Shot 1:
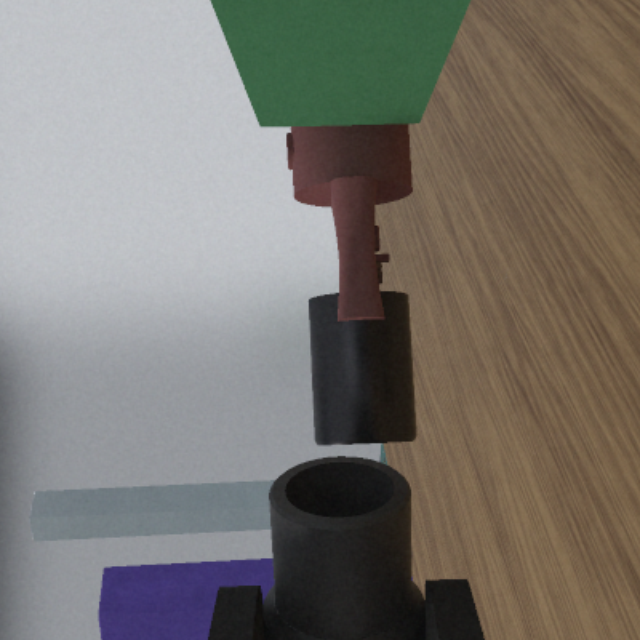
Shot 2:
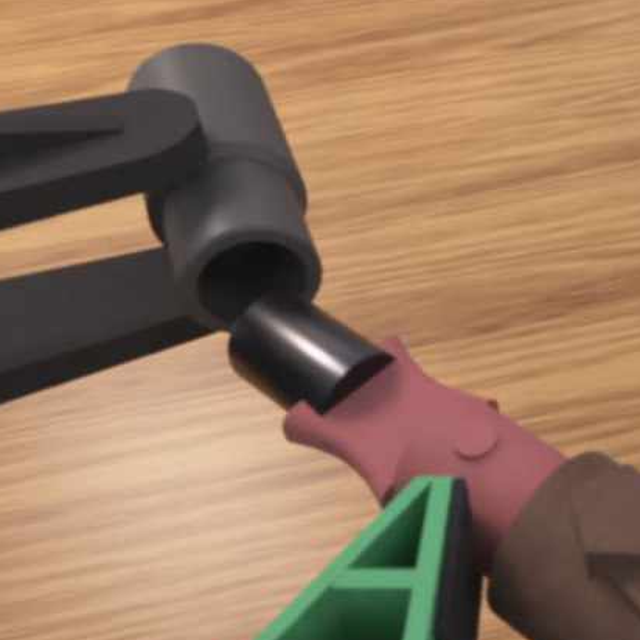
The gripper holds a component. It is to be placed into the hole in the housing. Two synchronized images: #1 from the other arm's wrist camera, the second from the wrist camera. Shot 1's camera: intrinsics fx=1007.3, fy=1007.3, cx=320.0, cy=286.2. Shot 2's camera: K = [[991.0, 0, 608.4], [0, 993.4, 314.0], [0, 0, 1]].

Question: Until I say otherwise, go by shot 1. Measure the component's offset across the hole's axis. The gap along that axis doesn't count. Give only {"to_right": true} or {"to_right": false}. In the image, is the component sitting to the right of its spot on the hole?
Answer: {"to_right": true}
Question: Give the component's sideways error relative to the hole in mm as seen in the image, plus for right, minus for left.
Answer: +3.0 mm
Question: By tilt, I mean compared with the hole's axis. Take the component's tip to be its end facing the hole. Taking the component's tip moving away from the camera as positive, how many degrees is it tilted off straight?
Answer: -26°
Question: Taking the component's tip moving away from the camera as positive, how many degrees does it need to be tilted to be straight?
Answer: 26°
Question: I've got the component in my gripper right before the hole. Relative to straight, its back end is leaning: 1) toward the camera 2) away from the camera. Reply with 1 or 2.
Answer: 2
